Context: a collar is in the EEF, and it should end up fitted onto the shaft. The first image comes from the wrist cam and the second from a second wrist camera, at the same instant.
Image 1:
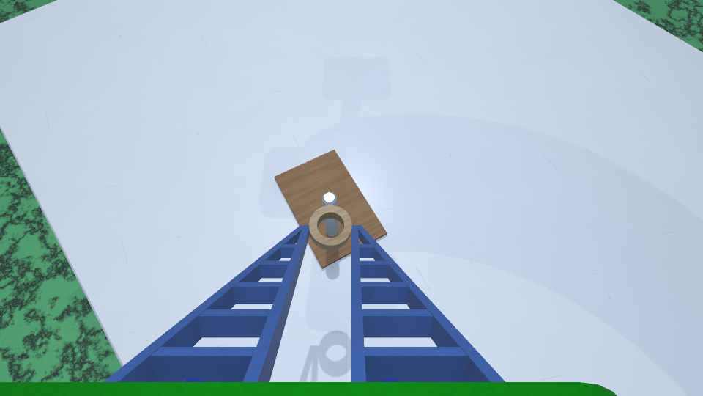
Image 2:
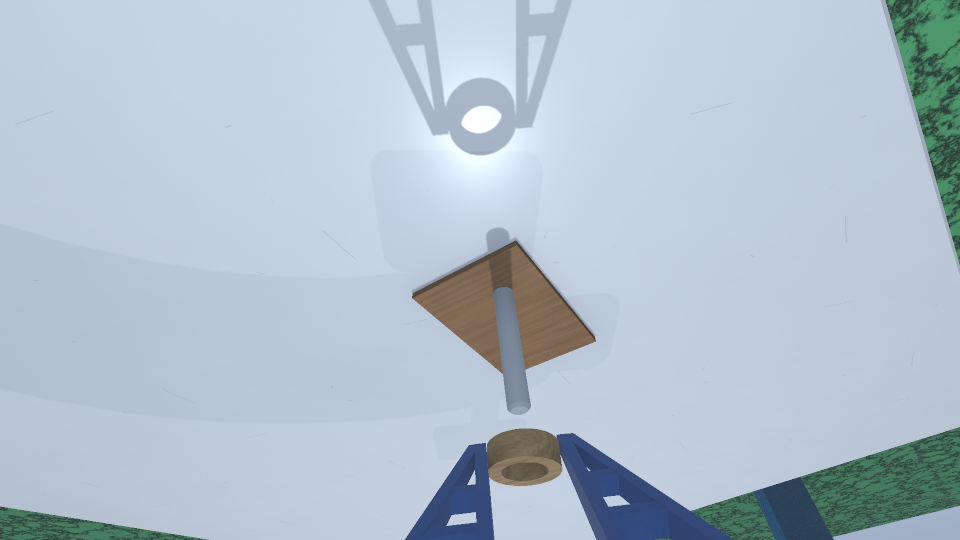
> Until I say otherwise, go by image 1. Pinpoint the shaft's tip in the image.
[329, 197]
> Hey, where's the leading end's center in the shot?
[330, 230]
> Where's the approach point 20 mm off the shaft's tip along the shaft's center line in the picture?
[327, 181]
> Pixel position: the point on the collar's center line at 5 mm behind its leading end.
[330, 226]
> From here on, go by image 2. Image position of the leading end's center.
[522, 444]
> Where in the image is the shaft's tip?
[519, 410]
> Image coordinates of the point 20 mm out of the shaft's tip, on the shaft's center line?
[526, 464]
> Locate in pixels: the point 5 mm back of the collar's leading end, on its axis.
[524, 461]
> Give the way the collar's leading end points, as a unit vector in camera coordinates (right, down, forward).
[-0.02, -0.71, 0.70]
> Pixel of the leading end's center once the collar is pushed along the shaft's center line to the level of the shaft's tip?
[511, 365]
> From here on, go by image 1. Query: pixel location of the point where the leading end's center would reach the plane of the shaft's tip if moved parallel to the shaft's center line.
[332, 246]
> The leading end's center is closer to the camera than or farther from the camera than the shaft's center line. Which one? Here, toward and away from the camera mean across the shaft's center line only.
closer
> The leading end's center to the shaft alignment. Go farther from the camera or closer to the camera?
farther
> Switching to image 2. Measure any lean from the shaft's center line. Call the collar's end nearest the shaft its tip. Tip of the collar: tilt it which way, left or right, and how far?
3° to the left
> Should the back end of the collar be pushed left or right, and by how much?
Right, 3°
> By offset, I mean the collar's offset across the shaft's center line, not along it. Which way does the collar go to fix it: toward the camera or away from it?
Away from the camera, 31 mm.
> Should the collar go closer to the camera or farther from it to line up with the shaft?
Farther
